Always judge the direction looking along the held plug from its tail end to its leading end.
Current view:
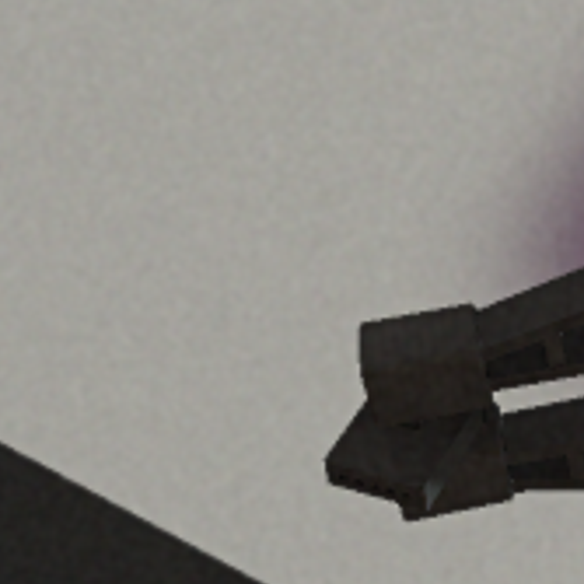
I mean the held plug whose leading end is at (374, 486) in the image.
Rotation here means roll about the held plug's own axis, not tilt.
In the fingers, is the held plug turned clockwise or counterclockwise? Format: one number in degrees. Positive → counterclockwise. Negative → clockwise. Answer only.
8
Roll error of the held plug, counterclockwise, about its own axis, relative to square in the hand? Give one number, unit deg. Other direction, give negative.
8
